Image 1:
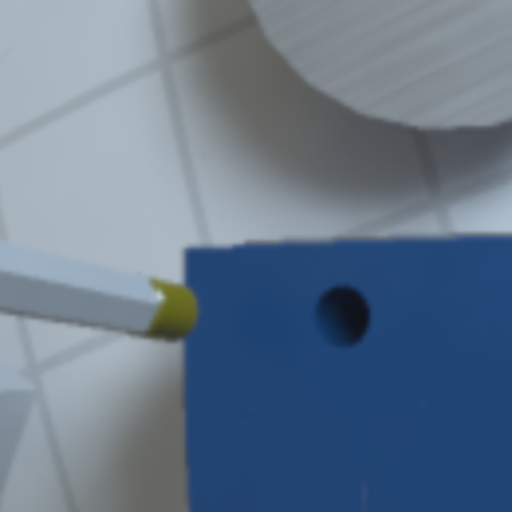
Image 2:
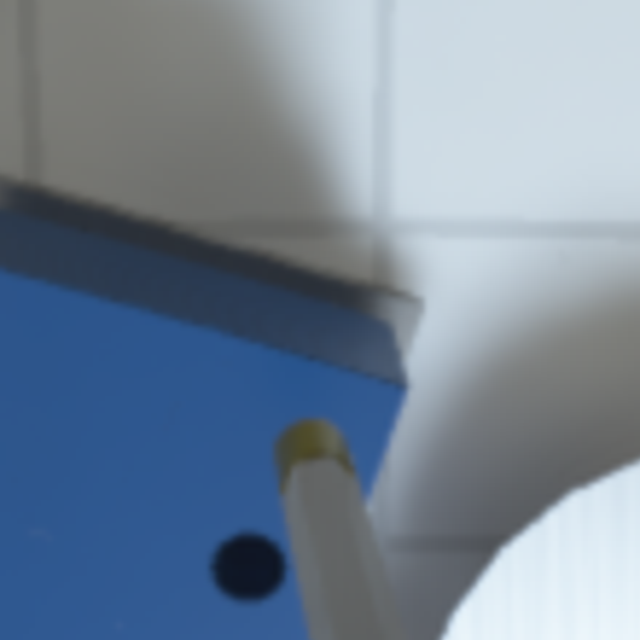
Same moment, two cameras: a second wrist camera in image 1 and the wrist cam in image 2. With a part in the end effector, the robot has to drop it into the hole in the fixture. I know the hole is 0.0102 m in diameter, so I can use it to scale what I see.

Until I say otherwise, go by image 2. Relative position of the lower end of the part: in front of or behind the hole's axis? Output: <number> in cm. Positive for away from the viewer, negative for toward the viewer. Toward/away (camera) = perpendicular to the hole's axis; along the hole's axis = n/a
-2.15

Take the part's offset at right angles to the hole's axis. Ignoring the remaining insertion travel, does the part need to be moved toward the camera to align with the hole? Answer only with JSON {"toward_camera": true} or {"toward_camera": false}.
{"toward_camera": false}

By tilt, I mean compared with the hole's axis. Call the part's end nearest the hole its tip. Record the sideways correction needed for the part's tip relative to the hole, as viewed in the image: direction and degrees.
Right, 3°

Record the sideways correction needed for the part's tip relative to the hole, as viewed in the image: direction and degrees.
Right, 3°

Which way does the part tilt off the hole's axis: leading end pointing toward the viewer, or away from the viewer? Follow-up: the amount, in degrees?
toward, 2°

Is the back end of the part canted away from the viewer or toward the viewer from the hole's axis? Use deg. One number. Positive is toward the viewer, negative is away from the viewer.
-2
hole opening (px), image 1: [341, 316]
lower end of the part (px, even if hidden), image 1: [176, 313]
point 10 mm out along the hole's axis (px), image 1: [318, 315]
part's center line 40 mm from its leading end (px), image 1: [33, 284]
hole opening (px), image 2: [248, 568]
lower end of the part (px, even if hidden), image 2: [309, 450]
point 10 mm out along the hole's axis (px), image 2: [248, 598]
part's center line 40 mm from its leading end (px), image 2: [345, 589]
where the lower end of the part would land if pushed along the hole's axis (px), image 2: [306, 412]
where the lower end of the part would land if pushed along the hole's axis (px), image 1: [218, 316]
